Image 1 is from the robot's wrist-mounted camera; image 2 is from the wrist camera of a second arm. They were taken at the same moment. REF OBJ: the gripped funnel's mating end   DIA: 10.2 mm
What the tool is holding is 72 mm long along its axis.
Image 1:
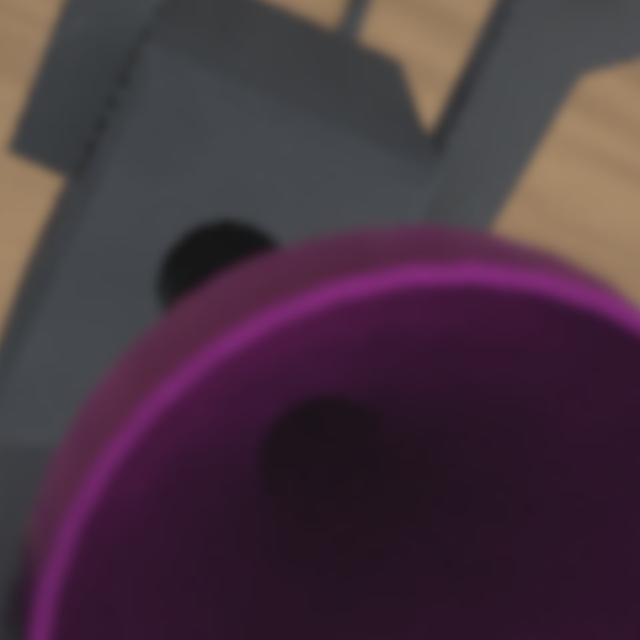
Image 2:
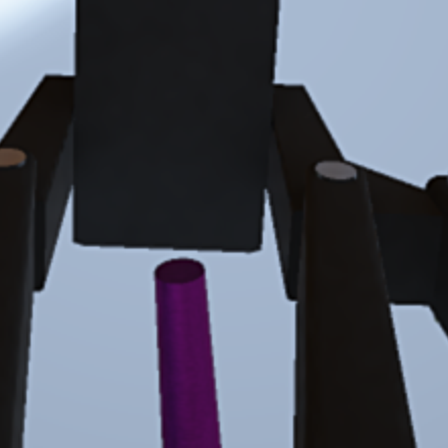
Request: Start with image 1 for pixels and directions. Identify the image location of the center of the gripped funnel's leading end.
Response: [244, 317]
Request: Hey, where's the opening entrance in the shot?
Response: [225, 287]
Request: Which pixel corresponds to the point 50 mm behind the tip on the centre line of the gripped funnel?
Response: [359, 520]
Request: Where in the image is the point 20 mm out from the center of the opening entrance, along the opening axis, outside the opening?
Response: [223, 357]
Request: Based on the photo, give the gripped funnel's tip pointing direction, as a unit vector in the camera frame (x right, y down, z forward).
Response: [-0.25, -0.13, 0.96]
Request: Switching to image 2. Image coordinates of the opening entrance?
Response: [175, 199]
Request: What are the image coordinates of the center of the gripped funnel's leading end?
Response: [179, 270]
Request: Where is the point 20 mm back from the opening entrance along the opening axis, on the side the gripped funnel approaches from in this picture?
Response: [170, 310]
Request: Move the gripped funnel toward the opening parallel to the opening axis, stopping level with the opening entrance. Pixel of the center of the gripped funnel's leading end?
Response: [182, 204]
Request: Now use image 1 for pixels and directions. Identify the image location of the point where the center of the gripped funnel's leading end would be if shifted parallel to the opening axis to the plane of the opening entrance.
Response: [244, 279]
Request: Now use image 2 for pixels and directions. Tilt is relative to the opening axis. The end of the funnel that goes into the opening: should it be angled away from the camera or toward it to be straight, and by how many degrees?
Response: Toward the camera, 5°
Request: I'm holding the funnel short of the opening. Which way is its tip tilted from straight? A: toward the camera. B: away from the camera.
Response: B
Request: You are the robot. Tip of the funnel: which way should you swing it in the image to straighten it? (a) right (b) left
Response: a
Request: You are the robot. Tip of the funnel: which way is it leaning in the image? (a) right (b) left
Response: b
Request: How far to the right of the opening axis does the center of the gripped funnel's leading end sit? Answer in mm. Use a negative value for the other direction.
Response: 1.1
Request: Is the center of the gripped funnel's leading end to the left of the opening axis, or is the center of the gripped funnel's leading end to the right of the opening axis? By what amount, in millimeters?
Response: Right, 1.1 mm
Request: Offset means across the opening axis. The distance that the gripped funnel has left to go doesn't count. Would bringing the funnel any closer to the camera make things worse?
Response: Yes
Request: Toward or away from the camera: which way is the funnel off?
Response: Toward the camera
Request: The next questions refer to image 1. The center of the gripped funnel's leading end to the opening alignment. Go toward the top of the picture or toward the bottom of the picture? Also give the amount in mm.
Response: Down, 0.6 mm
